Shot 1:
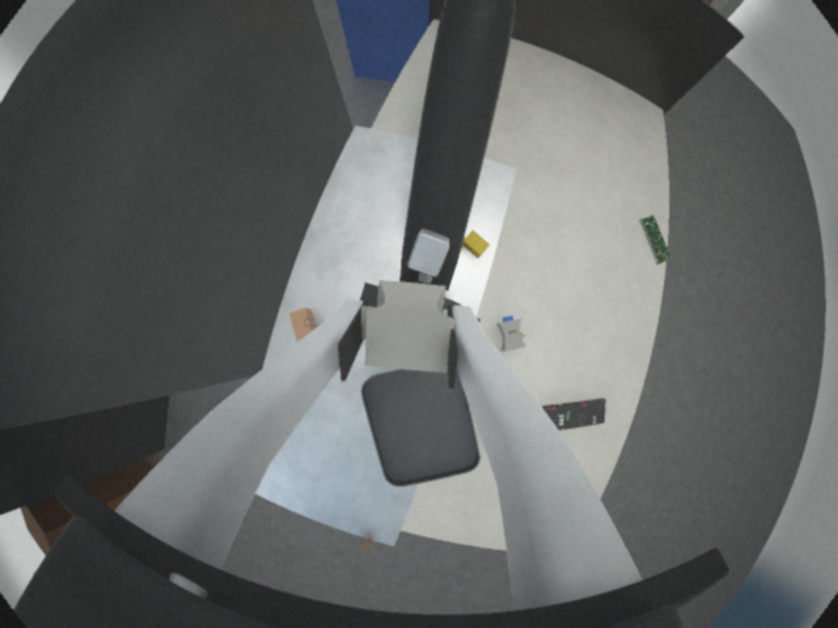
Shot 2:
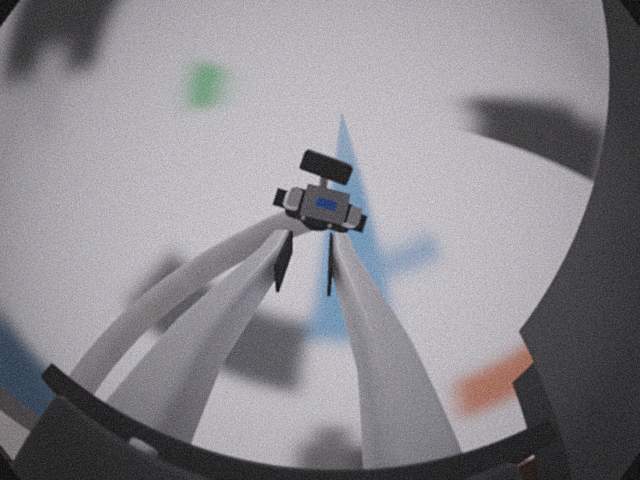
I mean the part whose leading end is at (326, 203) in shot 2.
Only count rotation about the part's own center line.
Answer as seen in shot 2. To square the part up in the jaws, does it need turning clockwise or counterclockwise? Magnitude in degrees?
clockwise, 3.8°

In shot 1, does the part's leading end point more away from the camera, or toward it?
away

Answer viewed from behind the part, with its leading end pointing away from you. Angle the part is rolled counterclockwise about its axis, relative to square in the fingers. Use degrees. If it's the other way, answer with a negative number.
-3.8
